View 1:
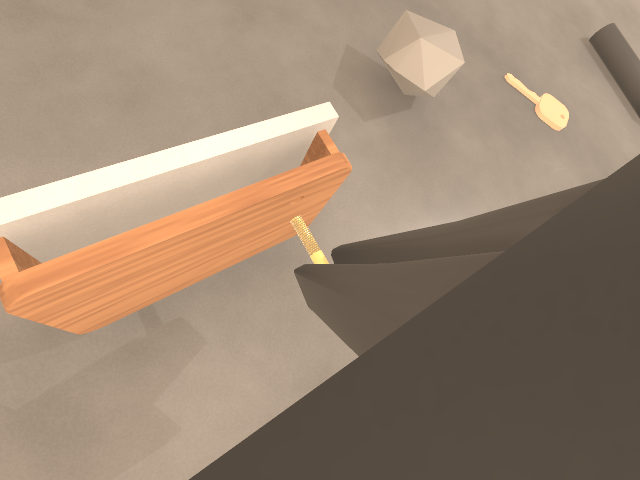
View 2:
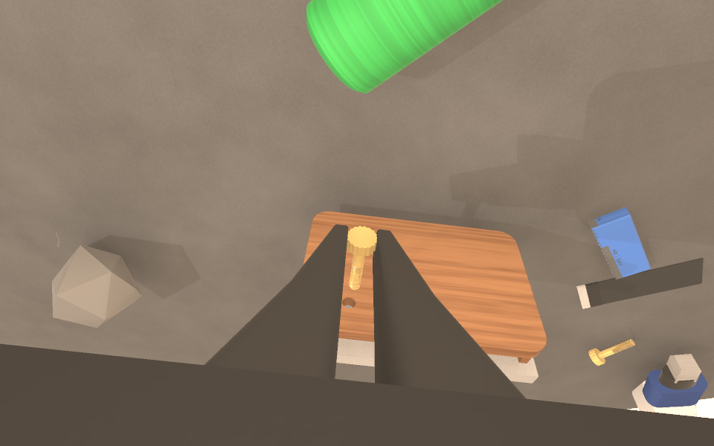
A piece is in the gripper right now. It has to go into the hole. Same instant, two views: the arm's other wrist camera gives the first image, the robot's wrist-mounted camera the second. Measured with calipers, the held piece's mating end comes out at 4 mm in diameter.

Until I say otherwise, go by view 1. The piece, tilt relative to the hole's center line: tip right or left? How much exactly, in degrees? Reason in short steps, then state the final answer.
Tip at [295, 218]
10 mm back along its center line: [311, 246]
If it were straight, that would be at [311, 246]
The difference has a component of 0.0 px right
At about 3.35 px/mm, that's 0.0 / 3.35 = 0.0 mm
Its tail end leans asin(0.0 / 10) = 0° that way
Answer: 0°
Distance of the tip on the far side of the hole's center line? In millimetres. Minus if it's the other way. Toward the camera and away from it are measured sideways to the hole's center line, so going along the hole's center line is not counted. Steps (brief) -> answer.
View 1: tip at [295, 218], hole at [297, 200]
View 2: tip at [354, 285], hole at [349, 302]
Let g be the gap along the axis, d the offset away from view 1's camera, and s the offset to the right in view 1
s ≈ -3.2 mm
In view 1 it looks 4.5 mm out along the axis: 0.96 g + 0.27 d = 4.5
In view 2 it looks 6.1 mm out along the axis: 0.57 g + 0.72 d - 0.39 s = 6.1
Solving: g = 3.6 mm, d = 3.9 mm
Answer: 3.9
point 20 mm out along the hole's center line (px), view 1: [331, 259]
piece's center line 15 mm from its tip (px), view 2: [358, 257]
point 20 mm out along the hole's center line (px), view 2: [354, 265]
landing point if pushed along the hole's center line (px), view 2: [353, 291]
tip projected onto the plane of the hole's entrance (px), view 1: [289, 208]
